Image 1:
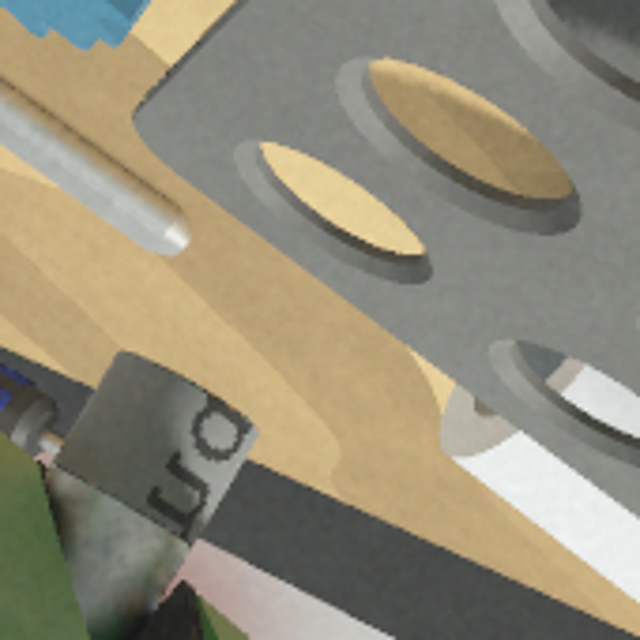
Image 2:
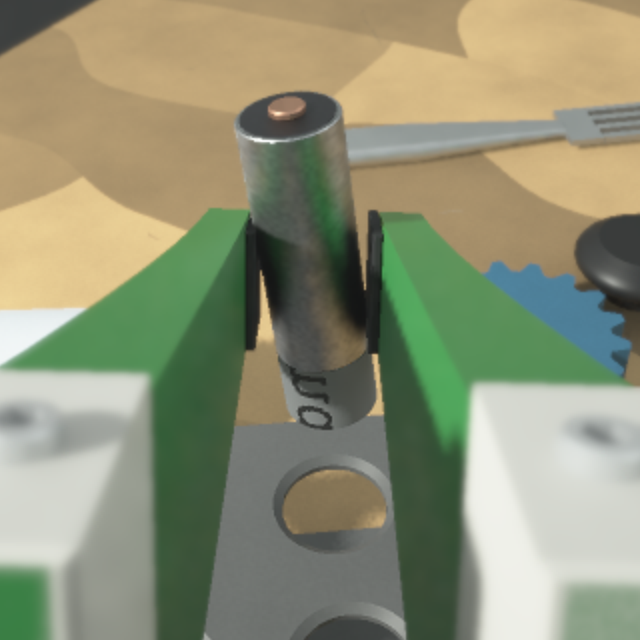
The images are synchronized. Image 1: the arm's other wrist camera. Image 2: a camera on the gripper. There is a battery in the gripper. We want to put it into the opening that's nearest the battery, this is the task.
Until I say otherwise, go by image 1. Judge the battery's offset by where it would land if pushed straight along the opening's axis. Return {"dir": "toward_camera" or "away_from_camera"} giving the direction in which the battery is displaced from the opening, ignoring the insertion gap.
{"dir": "away_from_camera"}
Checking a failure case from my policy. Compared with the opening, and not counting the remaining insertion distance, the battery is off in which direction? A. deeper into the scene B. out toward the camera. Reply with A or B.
A
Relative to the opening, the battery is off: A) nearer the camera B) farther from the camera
B
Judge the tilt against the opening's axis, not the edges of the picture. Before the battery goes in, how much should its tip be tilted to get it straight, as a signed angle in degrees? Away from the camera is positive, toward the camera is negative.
+5°
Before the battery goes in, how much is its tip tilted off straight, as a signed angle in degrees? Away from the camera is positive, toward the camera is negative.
-5°
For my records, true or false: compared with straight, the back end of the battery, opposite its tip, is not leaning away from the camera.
False
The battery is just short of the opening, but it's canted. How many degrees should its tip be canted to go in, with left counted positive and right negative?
-4°
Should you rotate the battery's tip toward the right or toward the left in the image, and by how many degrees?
Toward the right, 4°
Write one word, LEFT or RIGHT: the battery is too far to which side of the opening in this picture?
LEFT
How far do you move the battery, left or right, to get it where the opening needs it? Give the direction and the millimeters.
1.3 mm right
